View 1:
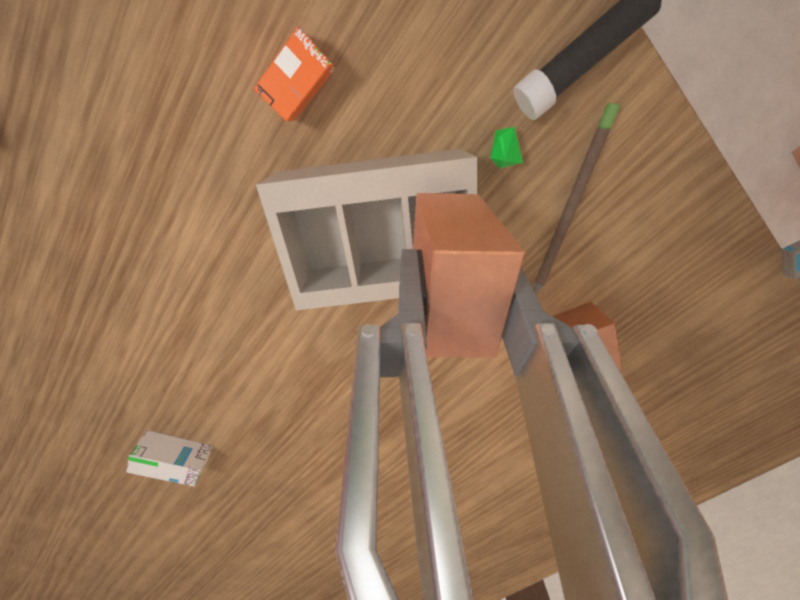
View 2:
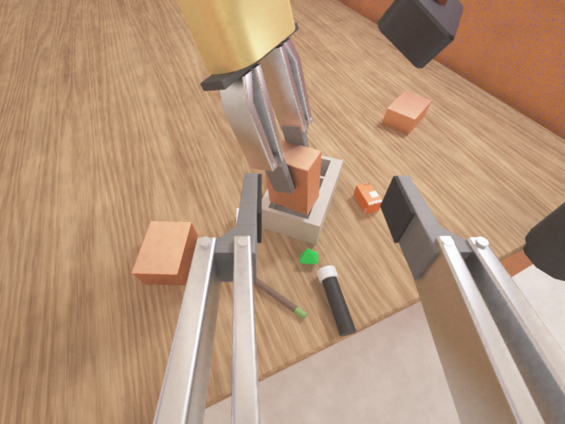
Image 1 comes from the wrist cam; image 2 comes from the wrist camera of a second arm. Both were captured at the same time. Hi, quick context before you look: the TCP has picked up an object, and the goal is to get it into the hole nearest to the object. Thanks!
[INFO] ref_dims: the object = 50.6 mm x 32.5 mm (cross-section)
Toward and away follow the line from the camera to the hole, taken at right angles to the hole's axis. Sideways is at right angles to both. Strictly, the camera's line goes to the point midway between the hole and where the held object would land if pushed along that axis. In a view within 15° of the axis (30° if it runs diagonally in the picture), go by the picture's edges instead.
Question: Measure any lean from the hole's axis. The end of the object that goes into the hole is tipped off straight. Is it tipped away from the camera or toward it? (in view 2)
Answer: toward

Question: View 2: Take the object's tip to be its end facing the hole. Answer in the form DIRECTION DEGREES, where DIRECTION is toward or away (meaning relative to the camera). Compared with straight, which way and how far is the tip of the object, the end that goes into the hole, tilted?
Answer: toward 2

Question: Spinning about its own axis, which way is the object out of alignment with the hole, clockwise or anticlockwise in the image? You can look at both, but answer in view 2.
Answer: It's out clockwise.

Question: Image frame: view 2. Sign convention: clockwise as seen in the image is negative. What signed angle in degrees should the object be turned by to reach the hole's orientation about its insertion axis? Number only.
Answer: 8

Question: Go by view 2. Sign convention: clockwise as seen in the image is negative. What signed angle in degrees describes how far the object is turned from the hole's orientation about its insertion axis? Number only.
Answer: -8

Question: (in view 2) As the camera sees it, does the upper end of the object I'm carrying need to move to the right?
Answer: Yes

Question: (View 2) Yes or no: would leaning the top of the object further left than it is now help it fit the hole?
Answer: no

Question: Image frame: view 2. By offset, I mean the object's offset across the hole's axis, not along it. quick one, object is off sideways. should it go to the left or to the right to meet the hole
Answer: to the left

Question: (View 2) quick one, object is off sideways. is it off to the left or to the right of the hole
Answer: to the right

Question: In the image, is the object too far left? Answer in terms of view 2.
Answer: No
